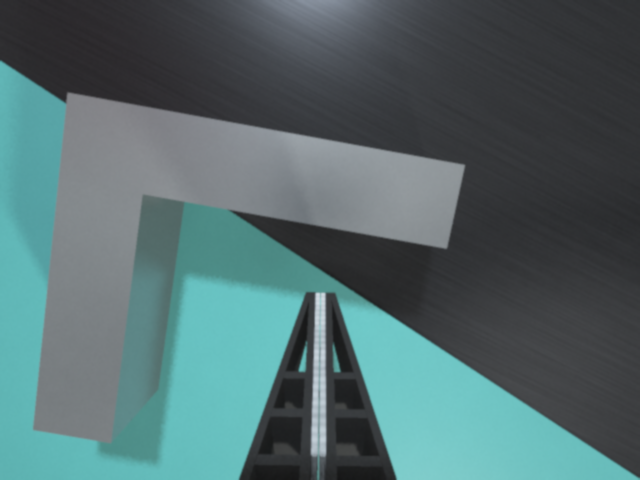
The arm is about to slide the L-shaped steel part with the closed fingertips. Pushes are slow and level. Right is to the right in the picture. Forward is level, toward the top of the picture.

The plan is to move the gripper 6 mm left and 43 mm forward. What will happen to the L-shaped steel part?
It slides, and turns counterclockwise by about 25° (seen from above).
